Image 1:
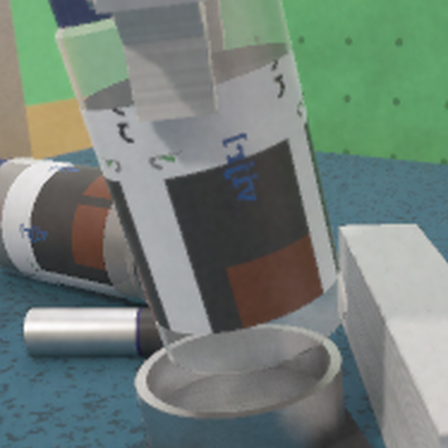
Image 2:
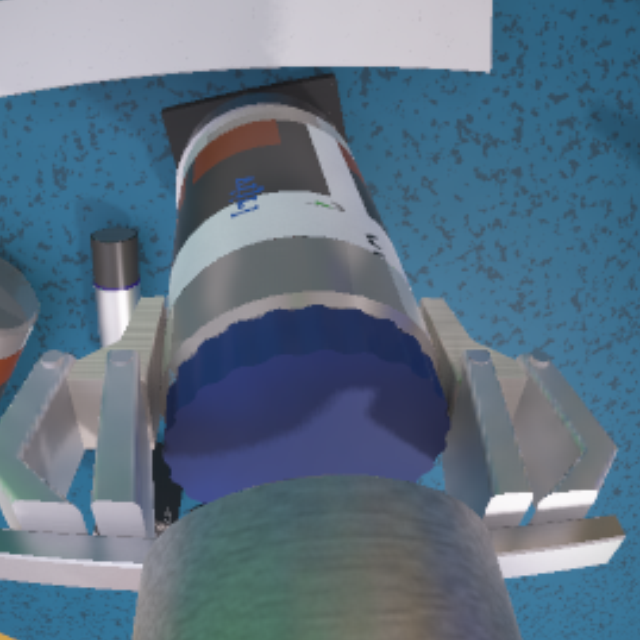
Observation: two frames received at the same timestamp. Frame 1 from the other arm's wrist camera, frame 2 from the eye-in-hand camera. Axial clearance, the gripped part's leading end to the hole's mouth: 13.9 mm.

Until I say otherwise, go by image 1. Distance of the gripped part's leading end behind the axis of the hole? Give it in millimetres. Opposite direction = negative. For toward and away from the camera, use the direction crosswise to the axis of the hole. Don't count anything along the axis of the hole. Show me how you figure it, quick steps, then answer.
Image 1: leading end at (257, 327), hole at (238, 366)
Image 2: leading end at (269, 185), hole at (267, 192)
Let g be the gap along the axis, d the offset away from image 1's camera, and s the offset to the right in image 1
s ≈ 8.2 mm
In image 1 it looks 12.0 mm out along the axis: 0.9 g + 0.44 d - 0.01 s = 12.0
In image 2 it looks 1.0 mm across the axis (right is positive): -1.0 d + 0.01 s = 1.0
Solving: g = 13.9 mm, d = -0.9 mm
Final answer: -0.9
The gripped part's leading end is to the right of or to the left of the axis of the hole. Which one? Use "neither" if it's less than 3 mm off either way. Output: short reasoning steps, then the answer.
Leading end at (257, 327), hole at (238, 366)
Gap along the axis ≈ 13.9 mm
Pushed straight in, it lands at (261, 364)
Its miss has a component of 23.5 px to the right
Scale that way ≈ 2.88 px/mm
Offset = 23.5 / 2.88 = 8.2 mm
Final answer: Right
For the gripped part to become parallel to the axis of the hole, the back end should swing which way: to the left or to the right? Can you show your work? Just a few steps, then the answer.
Leading end at (257, 327)
50 mm back along its center line: (217, 187)
If it were straight, that would be at (239, 182)
The difference has a component of 22.3 px to the left
At about 3.23 px/mm, that's 22.3 / 3.23 = 6.9 mm
Its back end leans asin(6.9 / 50) = 8° that way, so its leading end points to the right
Final answer: Right
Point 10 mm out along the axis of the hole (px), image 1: (234, 340)
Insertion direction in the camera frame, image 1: [0.11, 0.88, 0.45]
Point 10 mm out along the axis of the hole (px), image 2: (268, 202)
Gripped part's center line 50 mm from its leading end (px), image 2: (281, 264)
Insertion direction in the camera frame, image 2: [0.00, -0.58, 0.81]
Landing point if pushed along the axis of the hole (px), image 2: (268, 173)
